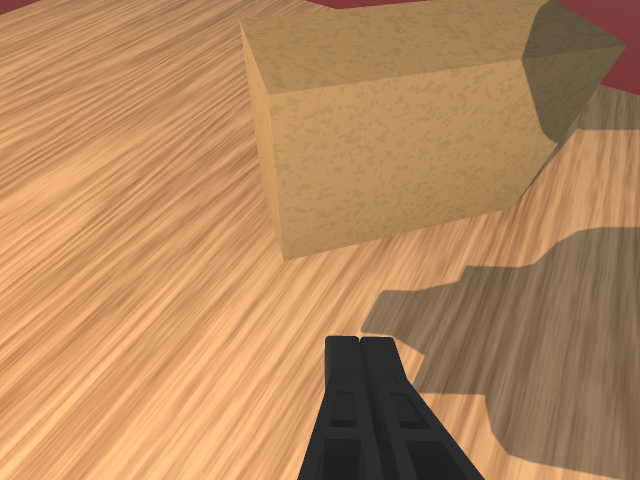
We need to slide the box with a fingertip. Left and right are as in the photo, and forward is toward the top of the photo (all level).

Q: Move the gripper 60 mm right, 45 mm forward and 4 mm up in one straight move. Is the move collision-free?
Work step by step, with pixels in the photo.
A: Path of the gripper's tip: (358, 349) to (514, 227)
Height above the table: 14 mm to 18 mm
Nothing is in the way.
Answer: Yes.

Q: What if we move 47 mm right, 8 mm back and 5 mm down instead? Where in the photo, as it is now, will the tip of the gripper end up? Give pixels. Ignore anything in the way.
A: (514, 383)

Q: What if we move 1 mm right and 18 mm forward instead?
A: (359, 294)

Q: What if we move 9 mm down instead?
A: (355, 359)
